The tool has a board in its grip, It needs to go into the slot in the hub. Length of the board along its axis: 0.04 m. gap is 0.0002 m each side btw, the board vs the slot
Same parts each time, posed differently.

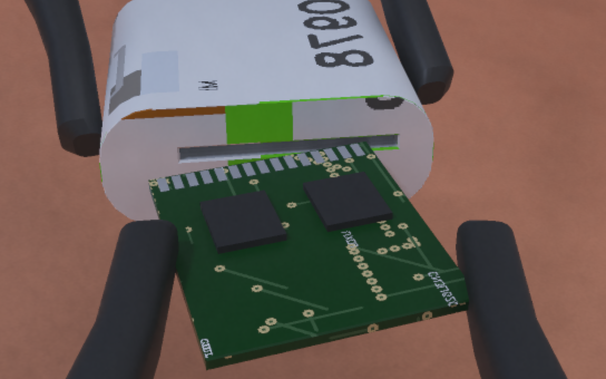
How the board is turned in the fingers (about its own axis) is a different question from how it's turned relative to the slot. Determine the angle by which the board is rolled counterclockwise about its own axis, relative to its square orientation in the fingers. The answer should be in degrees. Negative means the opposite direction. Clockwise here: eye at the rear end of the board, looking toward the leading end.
2.5
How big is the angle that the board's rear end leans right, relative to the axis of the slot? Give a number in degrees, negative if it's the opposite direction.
9.1
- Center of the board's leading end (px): [260, 164]
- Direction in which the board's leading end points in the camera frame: [-0.32, -0.48, 0.82]

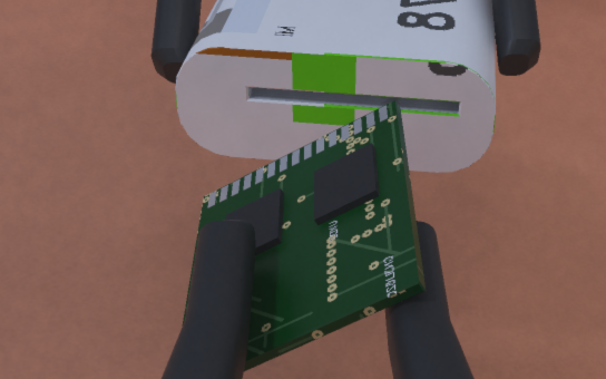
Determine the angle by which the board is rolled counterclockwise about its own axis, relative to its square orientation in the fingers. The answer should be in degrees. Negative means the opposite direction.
30.6
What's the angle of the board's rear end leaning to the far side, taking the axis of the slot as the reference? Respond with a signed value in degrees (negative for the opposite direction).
-2.3
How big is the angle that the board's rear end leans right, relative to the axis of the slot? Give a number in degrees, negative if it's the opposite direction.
7.6
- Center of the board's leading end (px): [299, 153]
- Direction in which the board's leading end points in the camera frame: [-0.03, -0.55, 0.83]

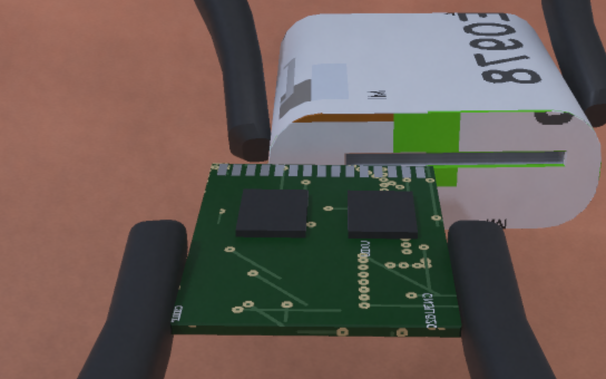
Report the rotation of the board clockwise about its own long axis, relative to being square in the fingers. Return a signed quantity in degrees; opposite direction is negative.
0.0
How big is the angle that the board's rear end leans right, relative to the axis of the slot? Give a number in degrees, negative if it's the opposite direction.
-1.2
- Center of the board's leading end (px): [322, 169]
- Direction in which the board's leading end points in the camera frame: [-0.01, -0.46, 0.89]

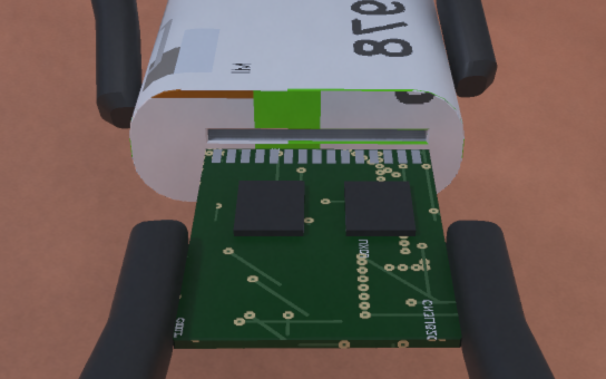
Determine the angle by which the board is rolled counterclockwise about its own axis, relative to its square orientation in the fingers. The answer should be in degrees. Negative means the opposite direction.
0.0
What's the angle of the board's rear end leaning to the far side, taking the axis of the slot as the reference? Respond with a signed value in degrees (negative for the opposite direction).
0.0
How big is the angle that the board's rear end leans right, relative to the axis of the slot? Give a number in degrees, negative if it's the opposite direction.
0.0
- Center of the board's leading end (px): [317, 153]
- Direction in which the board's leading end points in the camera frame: [-0.03, -0.55, 0.83]
